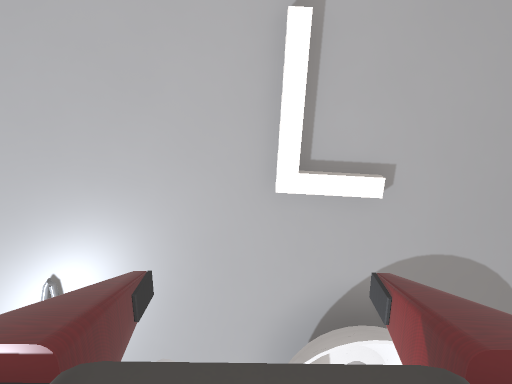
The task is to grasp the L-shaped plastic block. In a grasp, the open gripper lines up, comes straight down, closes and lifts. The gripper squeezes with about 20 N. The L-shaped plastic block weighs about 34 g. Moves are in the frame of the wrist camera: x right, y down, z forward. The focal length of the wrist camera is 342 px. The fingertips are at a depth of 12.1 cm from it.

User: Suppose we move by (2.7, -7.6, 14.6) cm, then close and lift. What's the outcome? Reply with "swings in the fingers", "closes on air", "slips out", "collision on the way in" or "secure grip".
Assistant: secure grip

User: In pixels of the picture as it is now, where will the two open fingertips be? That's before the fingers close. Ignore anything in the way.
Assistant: (243, 136) and (341, 136)
